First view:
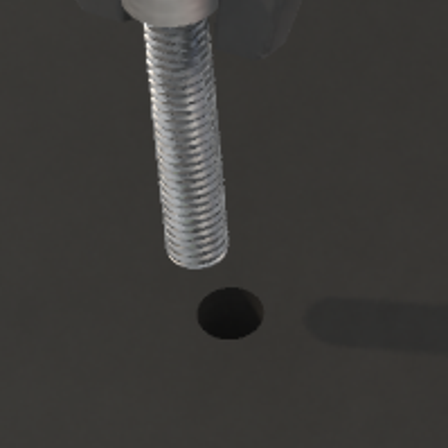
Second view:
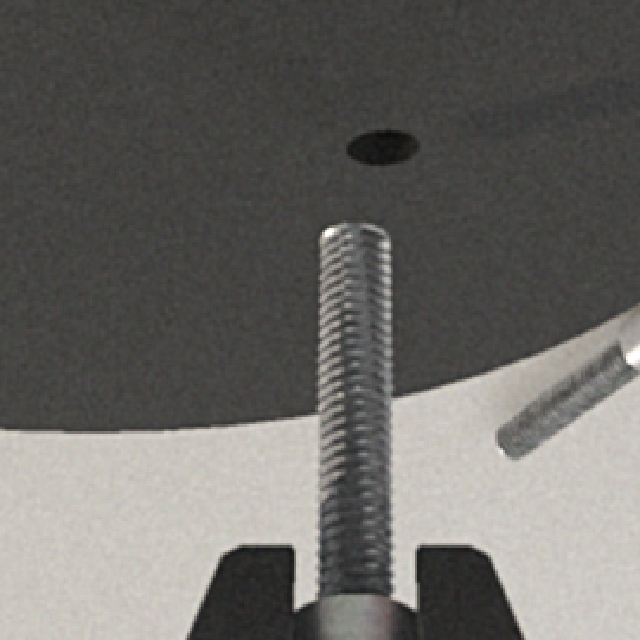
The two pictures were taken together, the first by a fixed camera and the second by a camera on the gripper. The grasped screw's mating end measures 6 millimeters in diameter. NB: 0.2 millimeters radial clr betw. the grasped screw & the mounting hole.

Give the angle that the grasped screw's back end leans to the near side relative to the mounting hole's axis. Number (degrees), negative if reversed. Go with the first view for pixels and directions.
-6
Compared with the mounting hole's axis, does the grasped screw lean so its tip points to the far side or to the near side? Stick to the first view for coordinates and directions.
Near side
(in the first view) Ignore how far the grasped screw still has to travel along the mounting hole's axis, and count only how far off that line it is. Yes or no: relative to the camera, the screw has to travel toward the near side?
Yes
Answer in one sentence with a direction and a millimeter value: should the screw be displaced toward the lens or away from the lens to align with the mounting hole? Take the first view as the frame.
It should be displaced 1 mm toward the lens.
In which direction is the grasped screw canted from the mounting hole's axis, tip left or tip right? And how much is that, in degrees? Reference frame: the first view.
0°
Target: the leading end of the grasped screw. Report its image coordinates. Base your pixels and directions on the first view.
x=197, y=249
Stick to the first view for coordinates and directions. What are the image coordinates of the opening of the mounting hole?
x=230, y=313
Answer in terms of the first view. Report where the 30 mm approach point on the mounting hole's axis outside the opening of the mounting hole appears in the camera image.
x=214, y=102
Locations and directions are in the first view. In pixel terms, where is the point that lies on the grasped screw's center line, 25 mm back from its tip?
x=178, y=48
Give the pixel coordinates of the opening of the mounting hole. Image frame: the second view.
x=383, y=148
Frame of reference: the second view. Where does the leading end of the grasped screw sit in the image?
x=355, y=238
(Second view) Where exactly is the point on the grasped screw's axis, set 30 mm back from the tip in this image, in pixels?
x=355, y=597
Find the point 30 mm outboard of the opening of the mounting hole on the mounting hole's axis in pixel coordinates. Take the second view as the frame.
x=410, y=493
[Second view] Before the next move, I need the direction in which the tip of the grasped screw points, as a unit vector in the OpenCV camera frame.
[0.00, -0.73, 0.68]
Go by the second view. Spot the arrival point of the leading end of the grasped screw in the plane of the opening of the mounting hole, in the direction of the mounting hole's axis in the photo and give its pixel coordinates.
x=349, y=150
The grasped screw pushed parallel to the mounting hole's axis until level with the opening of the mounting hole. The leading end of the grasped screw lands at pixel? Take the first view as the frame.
x=202, y=304
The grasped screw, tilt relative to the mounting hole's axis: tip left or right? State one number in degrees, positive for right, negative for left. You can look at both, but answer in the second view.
3
